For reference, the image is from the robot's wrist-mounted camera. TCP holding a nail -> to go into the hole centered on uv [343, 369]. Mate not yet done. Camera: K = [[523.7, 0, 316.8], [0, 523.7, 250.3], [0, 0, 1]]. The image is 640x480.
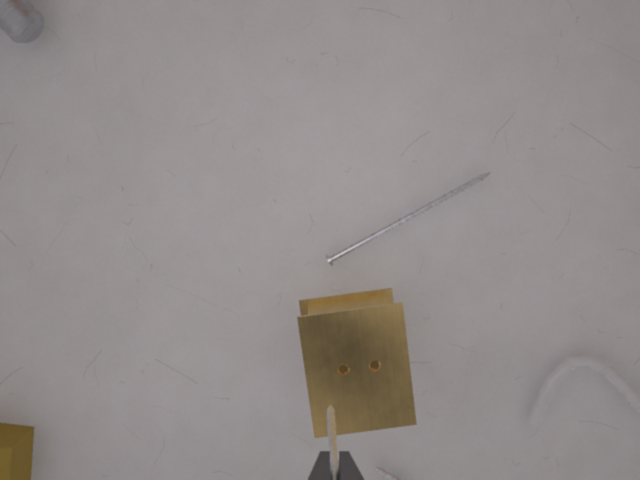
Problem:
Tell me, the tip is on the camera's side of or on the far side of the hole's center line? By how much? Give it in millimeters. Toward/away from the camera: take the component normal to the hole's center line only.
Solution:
far side, 1.3 mm

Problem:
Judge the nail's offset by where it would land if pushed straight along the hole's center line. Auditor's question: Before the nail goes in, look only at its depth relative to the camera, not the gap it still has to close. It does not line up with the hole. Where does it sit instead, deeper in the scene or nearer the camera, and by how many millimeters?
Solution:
Deeper in the scene, 1.3 mm

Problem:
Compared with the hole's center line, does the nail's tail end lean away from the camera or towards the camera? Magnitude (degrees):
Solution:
away, 1°

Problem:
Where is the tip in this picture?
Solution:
(330, 405)

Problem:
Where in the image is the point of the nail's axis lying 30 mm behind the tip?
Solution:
(333, 458)

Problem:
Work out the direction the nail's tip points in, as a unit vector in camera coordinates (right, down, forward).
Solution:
[0.00, -0.15, 0.99]

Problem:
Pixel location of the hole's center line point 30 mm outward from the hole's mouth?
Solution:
(349, 406)

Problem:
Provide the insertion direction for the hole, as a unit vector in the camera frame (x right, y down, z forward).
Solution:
[-0.01, -0.14, 0.99]

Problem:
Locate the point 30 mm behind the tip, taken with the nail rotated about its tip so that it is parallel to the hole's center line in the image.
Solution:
(334, 457)

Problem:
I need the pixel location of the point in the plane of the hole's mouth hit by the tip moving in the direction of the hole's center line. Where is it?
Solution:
(327, 375)
